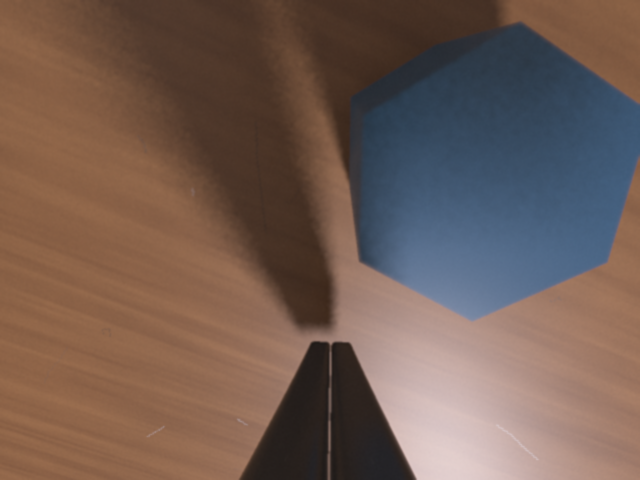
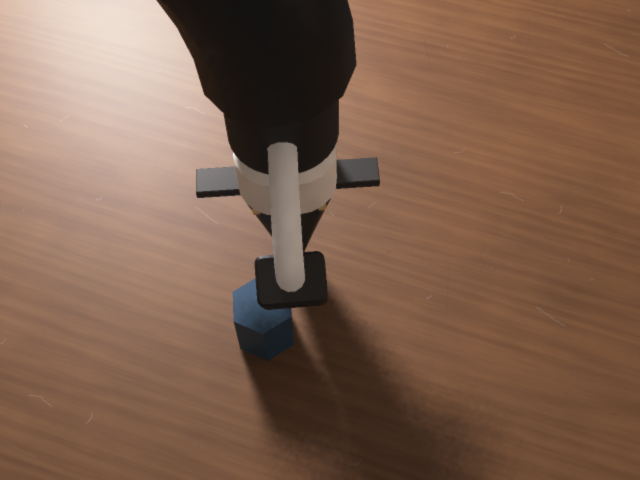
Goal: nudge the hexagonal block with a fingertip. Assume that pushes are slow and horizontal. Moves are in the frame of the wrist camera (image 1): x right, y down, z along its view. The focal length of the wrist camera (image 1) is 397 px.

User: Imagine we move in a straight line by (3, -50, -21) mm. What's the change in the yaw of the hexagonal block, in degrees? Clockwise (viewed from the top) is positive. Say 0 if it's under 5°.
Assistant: 49

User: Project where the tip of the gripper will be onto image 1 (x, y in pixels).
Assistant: (349, 134)

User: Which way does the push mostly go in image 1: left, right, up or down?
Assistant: up

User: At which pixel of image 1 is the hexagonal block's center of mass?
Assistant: (450, 161)

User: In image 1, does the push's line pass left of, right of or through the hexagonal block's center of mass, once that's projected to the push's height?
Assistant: Left of it
